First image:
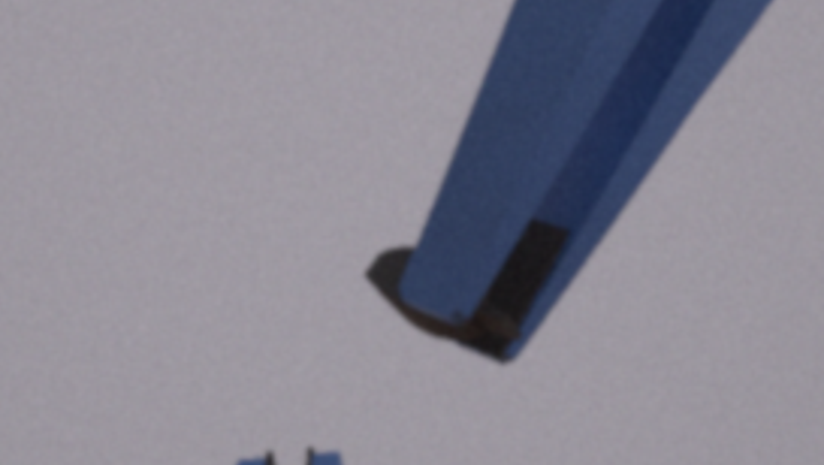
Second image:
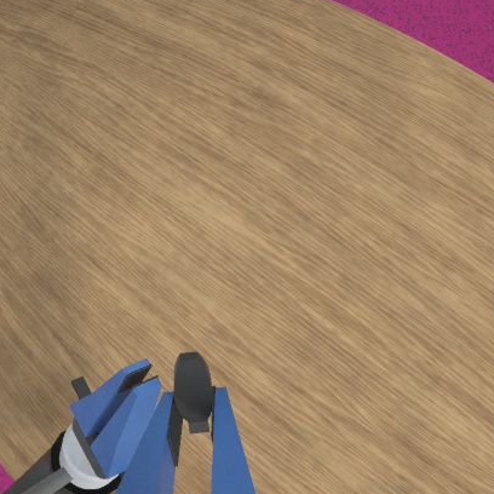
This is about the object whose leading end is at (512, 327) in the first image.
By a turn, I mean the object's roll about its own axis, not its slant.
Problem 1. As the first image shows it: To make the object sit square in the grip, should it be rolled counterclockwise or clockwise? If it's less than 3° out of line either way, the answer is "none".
counterclockwise

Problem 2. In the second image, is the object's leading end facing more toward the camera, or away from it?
away
